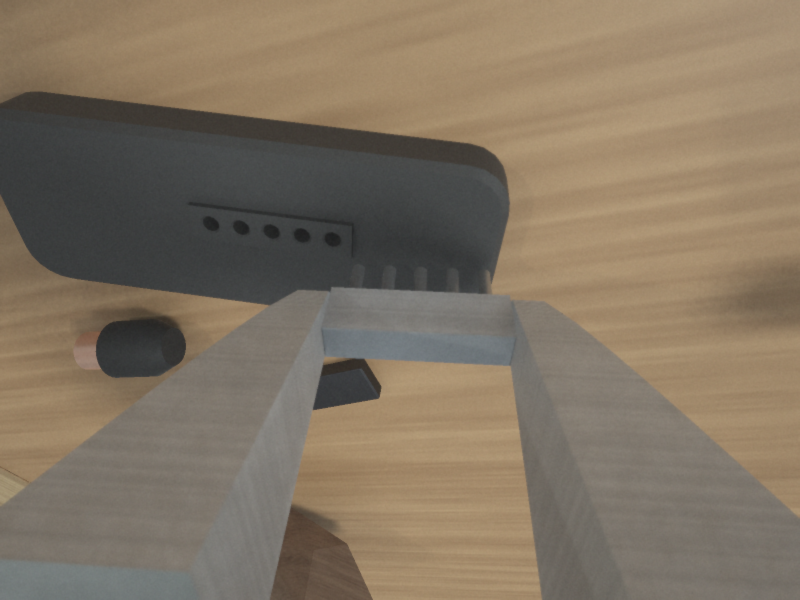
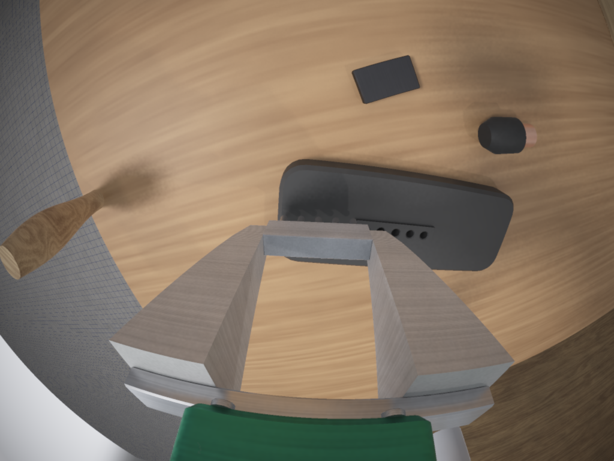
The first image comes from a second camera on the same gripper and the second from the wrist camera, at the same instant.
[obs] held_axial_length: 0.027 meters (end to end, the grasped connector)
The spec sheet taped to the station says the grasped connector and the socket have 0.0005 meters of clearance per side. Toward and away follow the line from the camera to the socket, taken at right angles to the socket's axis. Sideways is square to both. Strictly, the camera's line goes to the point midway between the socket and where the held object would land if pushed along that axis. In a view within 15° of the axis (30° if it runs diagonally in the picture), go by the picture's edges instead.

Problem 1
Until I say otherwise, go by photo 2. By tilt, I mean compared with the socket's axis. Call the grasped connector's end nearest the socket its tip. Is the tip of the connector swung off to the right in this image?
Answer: Yes.
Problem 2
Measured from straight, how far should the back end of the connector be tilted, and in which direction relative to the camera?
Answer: 2°, away from the camera
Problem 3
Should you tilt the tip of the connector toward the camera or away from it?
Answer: toward
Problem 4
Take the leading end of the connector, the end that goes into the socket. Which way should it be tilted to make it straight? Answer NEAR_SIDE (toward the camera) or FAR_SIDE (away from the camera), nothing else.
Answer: NEAR_SIDE
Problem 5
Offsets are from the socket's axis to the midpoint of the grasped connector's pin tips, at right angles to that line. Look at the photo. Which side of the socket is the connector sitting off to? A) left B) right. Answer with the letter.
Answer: A
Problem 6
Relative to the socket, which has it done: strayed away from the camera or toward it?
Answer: toward
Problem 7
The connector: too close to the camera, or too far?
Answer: Too close
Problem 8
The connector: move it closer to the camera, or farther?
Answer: Farther
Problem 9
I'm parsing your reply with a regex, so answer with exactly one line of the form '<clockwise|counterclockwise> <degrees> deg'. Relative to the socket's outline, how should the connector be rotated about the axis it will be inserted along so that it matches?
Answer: clockwise 4 deg
